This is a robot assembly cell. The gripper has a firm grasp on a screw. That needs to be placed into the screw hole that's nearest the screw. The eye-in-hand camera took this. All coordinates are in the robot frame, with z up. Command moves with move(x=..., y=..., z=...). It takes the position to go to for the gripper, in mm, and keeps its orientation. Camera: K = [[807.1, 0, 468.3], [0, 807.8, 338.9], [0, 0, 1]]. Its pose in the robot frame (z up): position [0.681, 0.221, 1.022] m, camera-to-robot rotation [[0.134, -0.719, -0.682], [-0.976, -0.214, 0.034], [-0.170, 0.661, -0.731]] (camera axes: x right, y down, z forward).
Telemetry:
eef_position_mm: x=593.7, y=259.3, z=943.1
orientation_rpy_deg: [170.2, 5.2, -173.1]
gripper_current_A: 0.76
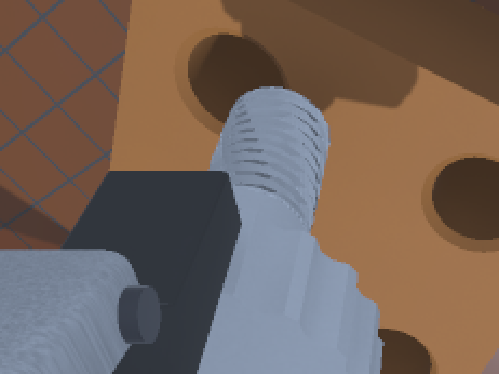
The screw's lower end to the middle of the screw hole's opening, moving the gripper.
move(x=594.0, y=273.4, z=931.5)
